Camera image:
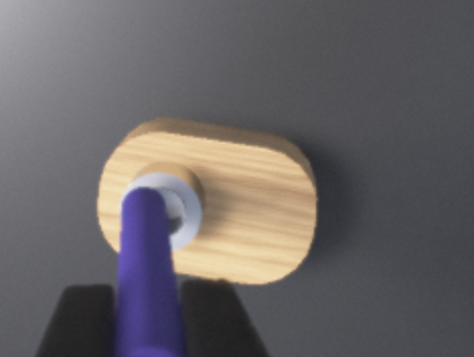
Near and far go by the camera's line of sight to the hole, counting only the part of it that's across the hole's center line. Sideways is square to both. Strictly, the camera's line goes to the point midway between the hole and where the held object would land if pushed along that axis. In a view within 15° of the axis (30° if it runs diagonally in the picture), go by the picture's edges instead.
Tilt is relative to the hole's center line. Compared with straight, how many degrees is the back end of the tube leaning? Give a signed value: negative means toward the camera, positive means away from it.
-5.6°
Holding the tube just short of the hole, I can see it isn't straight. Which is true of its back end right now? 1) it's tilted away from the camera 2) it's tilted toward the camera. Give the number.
2
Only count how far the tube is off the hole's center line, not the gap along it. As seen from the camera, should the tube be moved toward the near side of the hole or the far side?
far
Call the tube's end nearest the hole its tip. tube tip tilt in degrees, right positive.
-7.1
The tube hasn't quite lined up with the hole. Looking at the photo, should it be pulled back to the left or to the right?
It should be pulled back to the right.
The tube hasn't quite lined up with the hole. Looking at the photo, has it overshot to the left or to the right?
It has overshot to the left.
